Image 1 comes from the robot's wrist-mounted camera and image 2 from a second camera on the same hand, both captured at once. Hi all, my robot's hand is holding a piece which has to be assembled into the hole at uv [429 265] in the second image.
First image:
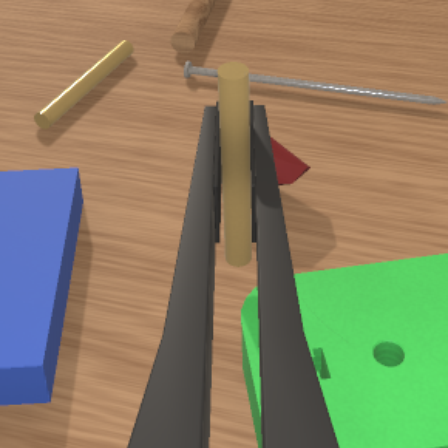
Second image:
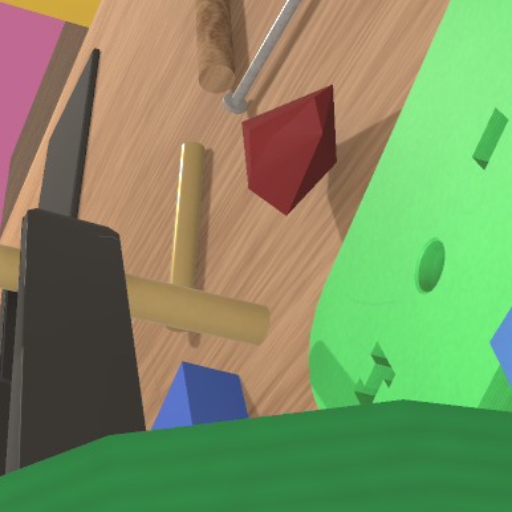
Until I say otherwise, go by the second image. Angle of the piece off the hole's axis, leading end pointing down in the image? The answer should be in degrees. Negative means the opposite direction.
-1.4
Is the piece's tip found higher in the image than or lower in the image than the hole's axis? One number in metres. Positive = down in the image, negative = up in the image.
0.0120
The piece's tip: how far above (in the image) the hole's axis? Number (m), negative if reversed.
-0.0120
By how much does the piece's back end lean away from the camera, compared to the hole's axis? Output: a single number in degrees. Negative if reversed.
-2.1
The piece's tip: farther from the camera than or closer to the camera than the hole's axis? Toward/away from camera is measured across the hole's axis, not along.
Farther
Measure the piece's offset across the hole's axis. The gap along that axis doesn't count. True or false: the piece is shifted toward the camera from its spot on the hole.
False
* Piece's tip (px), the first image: (238, 256)
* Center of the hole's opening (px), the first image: (389, 353)
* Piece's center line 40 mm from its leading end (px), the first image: (233, 98)
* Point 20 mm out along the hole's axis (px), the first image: (397, 275)
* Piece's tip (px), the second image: (261, 325)
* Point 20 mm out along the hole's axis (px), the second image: (258, 219)
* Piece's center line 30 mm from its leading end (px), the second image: (47, 276)
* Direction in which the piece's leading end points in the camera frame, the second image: [0.95, 0.24, 0.20]
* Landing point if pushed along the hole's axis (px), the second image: (295, 334)
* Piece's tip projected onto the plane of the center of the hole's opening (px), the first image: (239, 274)
